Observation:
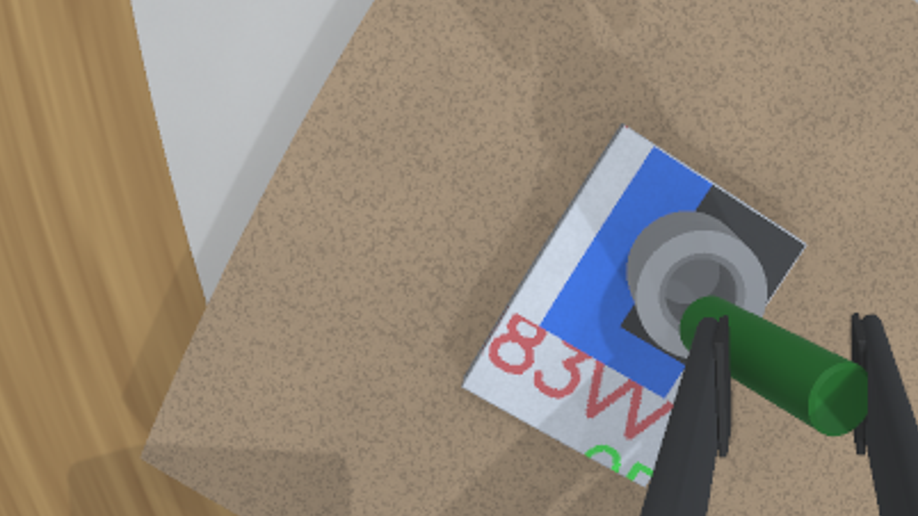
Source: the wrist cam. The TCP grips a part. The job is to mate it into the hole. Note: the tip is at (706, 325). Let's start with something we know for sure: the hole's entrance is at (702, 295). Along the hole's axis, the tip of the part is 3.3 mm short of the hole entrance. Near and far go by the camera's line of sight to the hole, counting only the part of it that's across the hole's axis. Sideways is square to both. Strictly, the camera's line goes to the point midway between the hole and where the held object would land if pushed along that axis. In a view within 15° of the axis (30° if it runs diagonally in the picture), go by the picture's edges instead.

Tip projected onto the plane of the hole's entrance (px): (703, 320)
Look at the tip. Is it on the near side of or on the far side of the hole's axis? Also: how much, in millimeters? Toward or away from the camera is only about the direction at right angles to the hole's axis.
3.7 mm to the far side
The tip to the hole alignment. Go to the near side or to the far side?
Near side
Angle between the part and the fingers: 30 degrees
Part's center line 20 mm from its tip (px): (765, 357)
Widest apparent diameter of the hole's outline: 73 px
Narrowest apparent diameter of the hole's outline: 69 px
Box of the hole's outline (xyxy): [666, 260, 738, 330]
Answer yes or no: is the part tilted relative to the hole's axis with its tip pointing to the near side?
Yes
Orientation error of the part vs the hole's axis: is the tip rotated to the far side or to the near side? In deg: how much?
9 degrees to the near side
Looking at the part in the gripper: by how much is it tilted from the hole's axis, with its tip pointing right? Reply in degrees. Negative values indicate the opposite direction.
-15
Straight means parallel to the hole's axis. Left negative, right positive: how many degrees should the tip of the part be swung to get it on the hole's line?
15°
